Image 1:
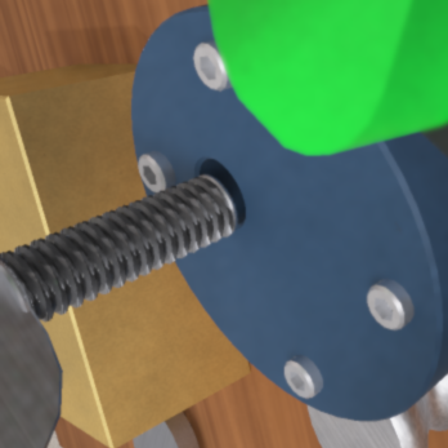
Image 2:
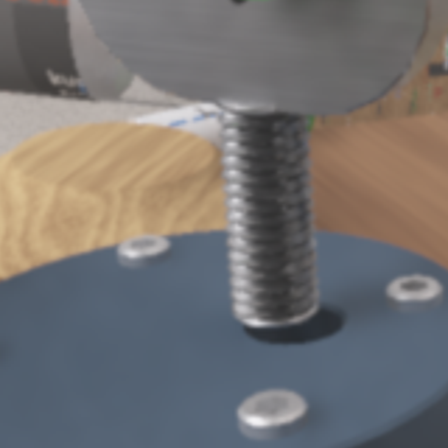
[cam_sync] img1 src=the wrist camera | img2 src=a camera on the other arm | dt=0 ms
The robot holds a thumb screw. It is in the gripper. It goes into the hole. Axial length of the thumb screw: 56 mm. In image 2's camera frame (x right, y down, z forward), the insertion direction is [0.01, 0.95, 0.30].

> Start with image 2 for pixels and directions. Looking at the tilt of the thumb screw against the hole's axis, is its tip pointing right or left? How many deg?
Left, 1°

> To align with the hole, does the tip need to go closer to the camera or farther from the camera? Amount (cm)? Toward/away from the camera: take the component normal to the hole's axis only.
Farther, 0.01 cm

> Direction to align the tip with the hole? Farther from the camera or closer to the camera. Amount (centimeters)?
Farther, 0.01 cm

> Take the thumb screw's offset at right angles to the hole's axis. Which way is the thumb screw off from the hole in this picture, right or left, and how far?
Left, 2.1 mm

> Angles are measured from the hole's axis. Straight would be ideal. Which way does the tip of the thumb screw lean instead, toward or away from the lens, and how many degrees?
Away from the lens, 2°

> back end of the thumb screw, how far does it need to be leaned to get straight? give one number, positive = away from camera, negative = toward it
+2°
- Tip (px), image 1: (217, 204)
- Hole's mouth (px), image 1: (219, 193)
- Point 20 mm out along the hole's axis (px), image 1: (67, 261)
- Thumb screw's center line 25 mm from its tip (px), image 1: (11, 293)
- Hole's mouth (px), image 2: (296, 322)
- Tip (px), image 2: (276, 310)
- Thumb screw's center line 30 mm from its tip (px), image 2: (259, 56)
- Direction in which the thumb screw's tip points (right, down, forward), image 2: [0.00, 0.95, 0.32]
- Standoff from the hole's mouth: 0.17 cm
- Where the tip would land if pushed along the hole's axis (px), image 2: (277, 324)
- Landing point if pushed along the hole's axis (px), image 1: (228, 199)
